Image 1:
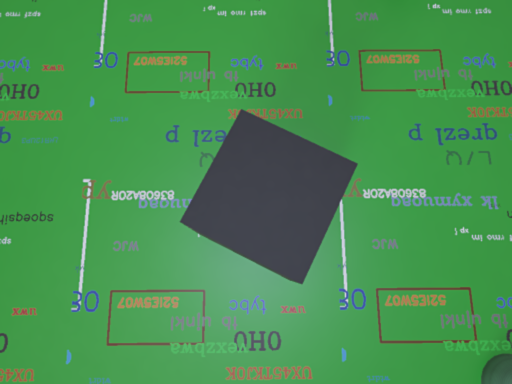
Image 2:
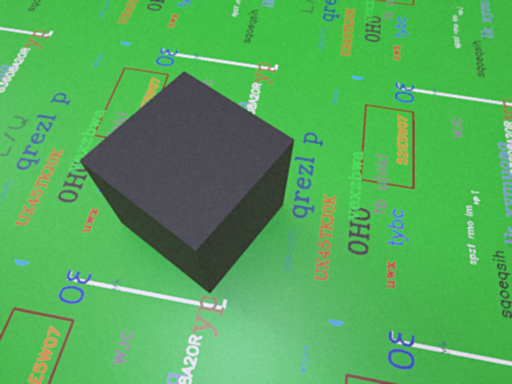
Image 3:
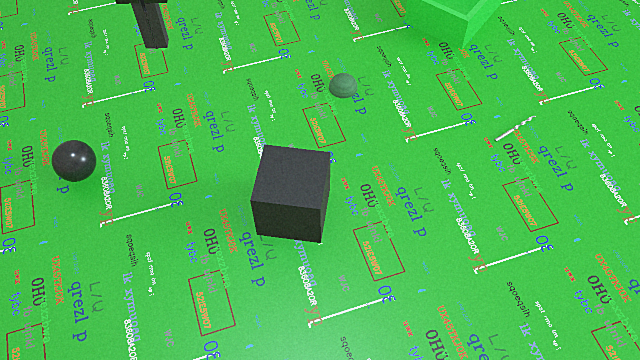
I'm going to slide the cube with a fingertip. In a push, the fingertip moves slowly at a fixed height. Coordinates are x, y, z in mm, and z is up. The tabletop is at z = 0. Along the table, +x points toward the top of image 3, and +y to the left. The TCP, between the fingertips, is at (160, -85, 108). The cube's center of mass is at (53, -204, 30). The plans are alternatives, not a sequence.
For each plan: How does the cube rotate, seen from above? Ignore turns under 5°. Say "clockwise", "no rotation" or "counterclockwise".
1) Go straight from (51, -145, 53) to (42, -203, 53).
counterclockwise
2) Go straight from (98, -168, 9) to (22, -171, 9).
counterclockwise
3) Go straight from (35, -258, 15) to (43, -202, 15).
clockwise
